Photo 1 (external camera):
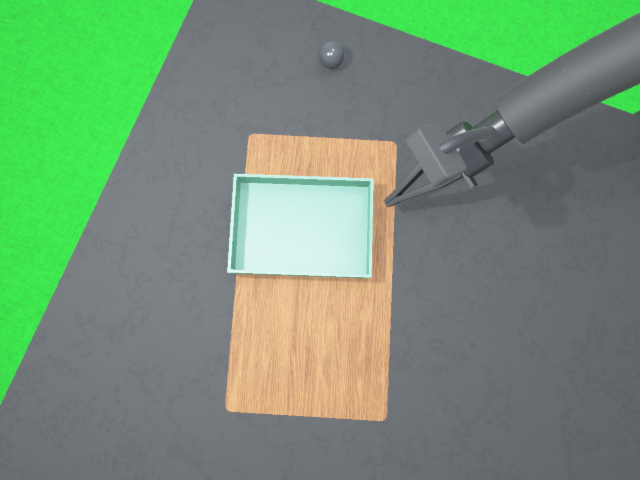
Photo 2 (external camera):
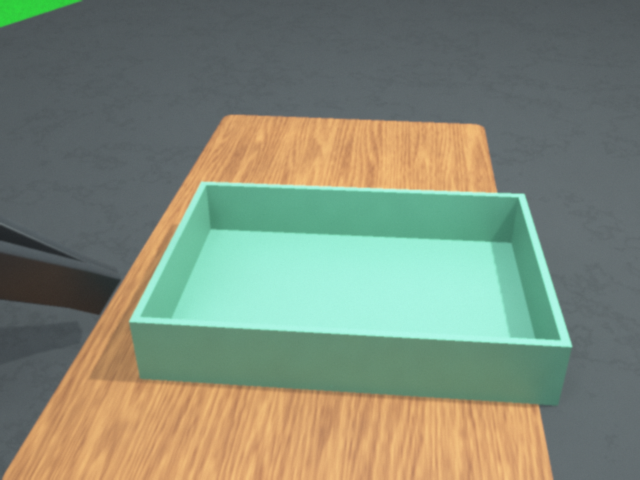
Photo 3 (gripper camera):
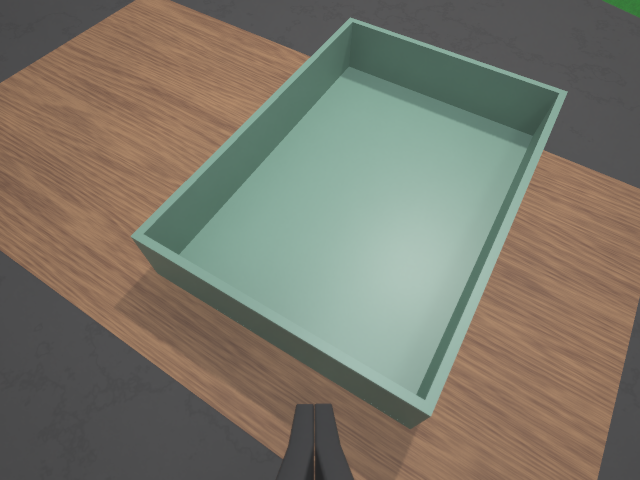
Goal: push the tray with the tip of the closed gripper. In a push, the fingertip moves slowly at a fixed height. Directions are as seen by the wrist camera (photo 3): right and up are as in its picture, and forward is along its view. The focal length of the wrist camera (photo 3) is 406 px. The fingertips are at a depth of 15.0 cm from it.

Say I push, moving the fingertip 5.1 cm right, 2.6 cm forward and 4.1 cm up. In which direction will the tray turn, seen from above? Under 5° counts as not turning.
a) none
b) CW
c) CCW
c

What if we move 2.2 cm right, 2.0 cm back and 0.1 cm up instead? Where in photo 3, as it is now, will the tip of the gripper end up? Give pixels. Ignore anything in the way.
(381, 456)

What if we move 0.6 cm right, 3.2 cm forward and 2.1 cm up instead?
(329, 350)

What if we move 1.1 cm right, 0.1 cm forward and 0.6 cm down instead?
(343, 444)
